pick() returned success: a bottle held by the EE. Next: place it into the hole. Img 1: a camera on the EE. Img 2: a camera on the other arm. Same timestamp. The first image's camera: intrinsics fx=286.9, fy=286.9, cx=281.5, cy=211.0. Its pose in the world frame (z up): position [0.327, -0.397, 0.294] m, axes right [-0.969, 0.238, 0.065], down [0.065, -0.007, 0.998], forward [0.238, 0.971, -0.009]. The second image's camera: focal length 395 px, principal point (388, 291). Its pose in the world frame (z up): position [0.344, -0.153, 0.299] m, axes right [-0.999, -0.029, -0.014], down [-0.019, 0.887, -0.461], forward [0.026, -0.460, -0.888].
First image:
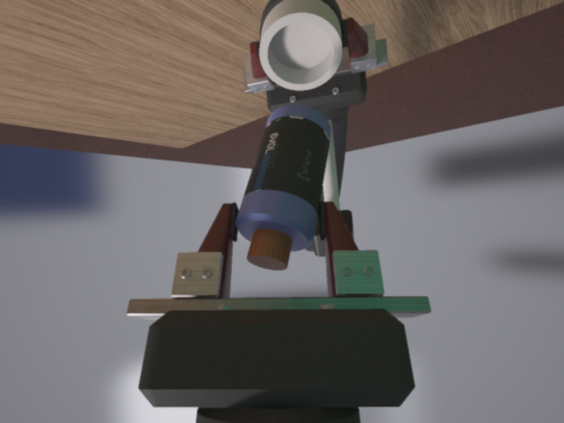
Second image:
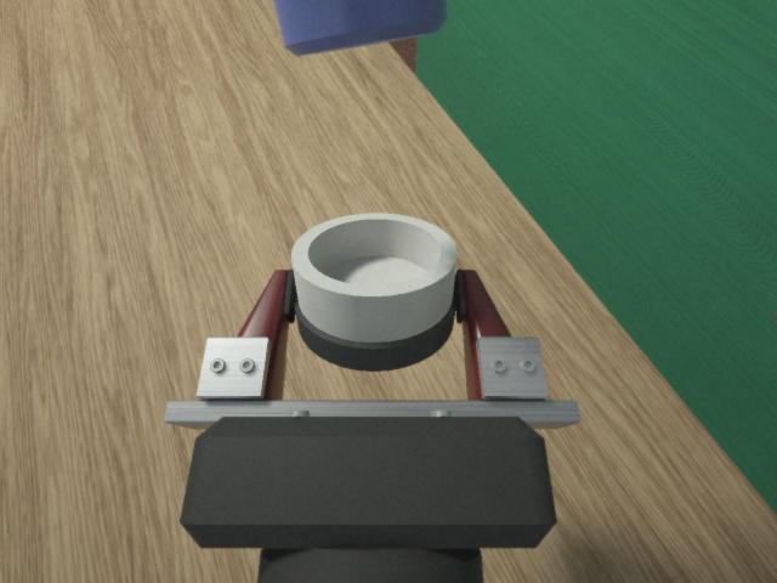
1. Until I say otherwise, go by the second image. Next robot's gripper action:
Tilt the bottle's rear end 8° to the right and 5° toward the viewer, pivoting on its leading end. Move the bottle 5 mm away from the viewer. Then push it straight in.
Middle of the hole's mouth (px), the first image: (300, 56)
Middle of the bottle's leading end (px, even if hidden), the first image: (299, 128)
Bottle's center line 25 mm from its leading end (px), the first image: (290, 164)
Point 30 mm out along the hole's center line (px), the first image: (299, 90)
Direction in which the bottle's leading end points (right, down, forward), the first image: [0.20, -0.86, 0.47]
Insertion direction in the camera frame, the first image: [0.05, -0.89, 0.45]
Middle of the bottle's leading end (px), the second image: (367, 44)
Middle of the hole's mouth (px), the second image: (374, 247)
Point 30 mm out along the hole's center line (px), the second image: (372, 148)
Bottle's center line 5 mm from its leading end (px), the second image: (363, 17)
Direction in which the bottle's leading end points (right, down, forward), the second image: [0.14, 0.84, 0.52]
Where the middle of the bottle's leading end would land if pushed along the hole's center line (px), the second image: (372, 255)
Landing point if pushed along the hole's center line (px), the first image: (301, 63)
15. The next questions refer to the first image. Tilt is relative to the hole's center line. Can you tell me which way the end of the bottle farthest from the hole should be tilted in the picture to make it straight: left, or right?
Right
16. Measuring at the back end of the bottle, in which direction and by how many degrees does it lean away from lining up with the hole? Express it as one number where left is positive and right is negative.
+9°
